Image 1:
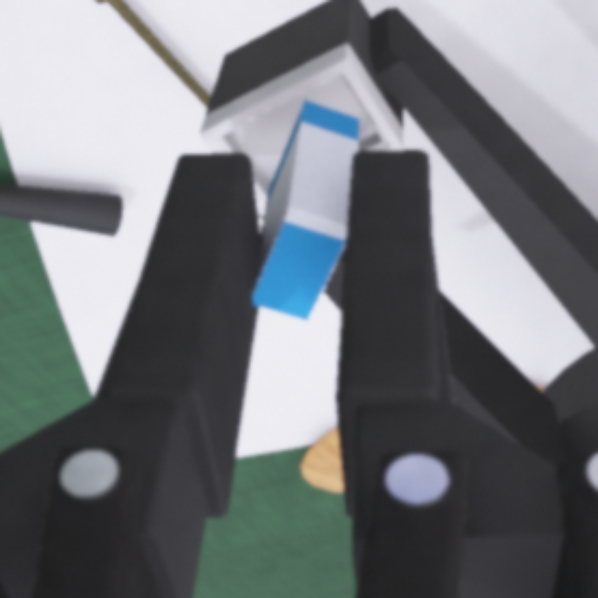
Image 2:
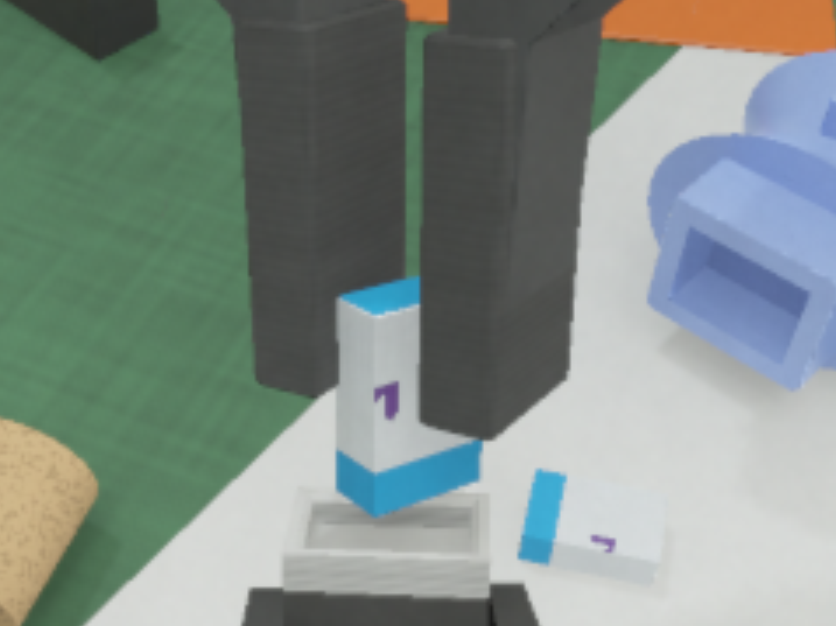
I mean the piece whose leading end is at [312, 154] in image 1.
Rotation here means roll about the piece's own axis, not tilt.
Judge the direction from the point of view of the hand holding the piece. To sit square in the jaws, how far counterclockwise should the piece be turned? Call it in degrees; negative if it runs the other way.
+23.3

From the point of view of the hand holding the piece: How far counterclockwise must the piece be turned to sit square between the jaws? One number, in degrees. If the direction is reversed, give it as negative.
+23.3

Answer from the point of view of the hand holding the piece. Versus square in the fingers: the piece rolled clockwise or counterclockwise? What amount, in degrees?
clockwise, 23.3°
